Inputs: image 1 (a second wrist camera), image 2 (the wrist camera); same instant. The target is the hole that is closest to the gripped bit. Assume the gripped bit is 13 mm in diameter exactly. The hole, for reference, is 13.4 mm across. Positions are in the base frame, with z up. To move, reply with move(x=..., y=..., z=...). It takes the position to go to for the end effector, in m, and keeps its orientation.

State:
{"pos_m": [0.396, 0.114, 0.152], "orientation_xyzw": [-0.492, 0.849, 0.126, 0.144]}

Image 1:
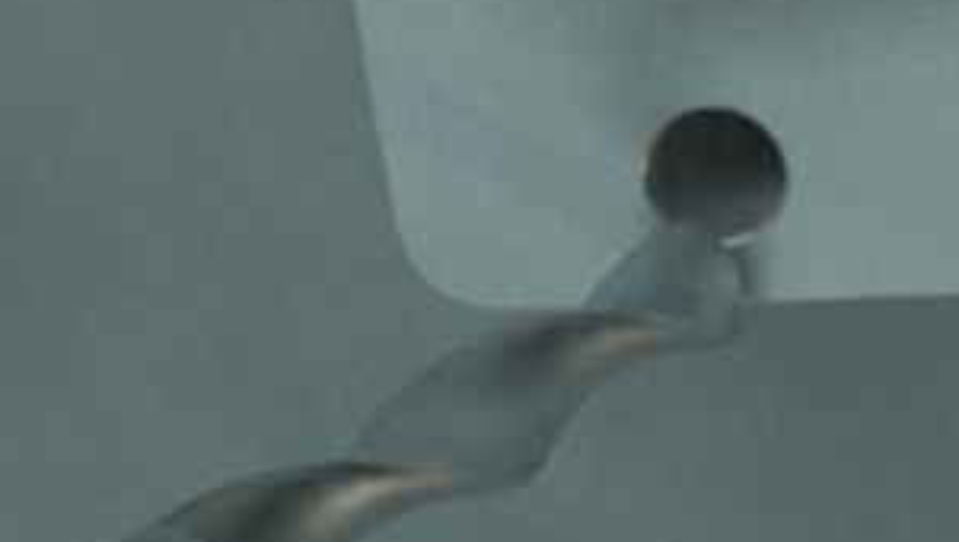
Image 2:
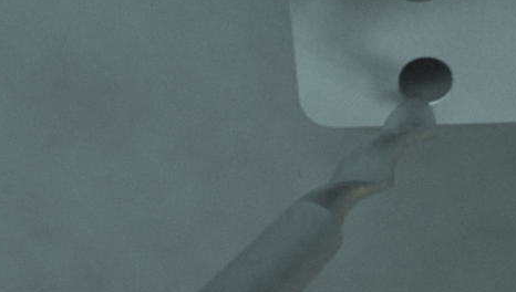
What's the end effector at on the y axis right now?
0.114 m
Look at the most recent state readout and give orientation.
[-0.492, 0.849, 0.126, 0.144]
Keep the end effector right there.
move(x=0.396, y=0.114, z=0.152)
